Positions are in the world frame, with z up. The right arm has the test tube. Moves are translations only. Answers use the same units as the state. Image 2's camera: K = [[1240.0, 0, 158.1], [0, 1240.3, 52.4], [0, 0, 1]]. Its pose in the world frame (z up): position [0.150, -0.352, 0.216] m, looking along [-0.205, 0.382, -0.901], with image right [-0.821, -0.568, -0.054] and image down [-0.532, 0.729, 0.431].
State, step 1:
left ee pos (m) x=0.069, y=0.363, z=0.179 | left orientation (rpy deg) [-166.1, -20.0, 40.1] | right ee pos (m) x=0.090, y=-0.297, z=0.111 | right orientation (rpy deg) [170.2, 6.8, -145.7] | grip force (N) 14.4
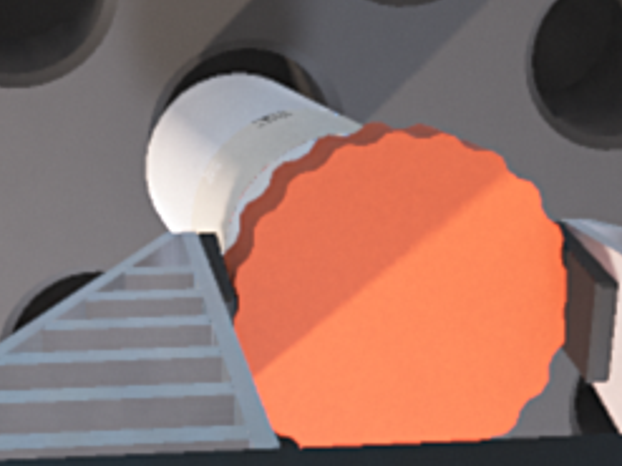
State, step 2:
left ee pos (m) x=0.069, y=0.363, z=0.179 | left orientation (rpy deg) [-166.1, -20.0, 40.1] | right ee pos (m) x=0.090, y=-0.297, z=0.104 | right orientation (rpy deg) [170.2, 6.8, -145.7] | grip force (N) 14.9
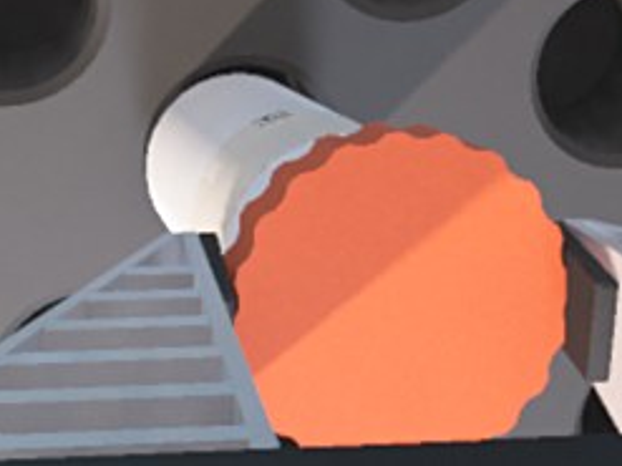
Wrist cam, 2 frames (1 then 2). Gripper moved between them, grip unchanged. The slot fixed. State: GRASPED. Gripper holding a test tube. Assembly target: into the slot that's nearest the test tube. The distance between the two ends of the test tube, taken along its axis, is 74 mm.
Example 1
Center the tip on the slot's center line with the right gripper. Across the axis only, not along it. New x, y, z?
x=0.088, y=-0.298, z=0.104
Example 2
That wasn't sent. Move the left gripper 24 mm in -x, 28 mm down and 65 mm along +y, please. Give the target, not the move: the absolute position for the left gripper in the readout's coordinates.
x=0.045, y=0.428, z=0.151
